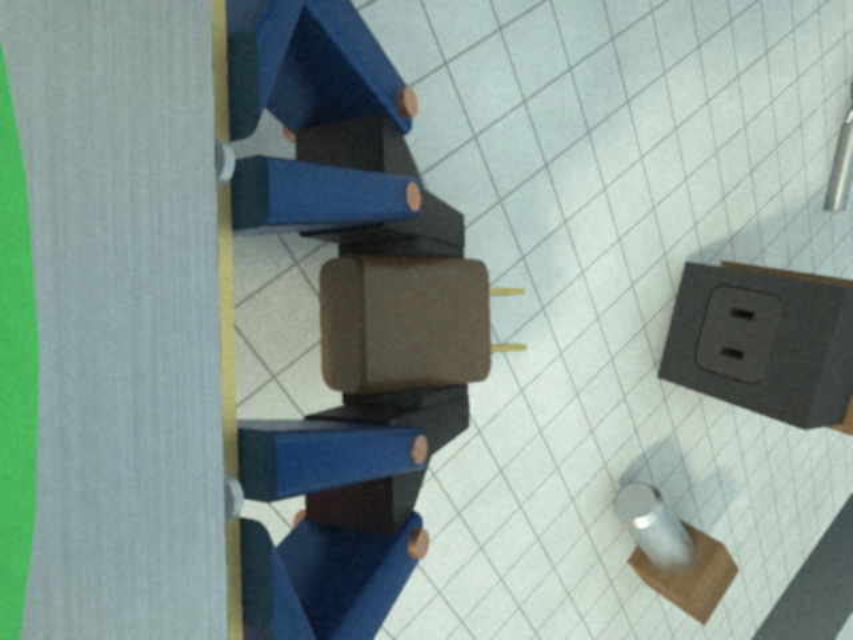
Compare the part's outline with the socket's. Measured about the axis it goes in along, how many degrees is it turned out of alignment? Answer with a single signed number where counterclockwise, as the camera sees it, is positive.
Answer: +14 degrees

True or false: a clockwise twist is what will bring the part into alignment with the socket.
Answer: True

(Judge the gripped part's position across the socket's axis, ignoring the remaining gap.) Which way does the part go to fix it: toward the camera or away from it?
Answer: Toward the camera, 4.9 mm.

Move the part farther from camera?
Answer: No

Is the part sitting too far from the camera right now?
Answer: Yes

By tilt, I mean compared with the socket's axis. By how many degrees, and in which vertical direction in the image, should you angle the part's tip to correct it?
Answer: 4° down

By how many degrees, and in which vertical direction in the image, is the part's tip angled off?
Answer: 4° up

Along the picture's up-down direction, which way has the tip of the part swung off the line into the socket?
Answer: Upward
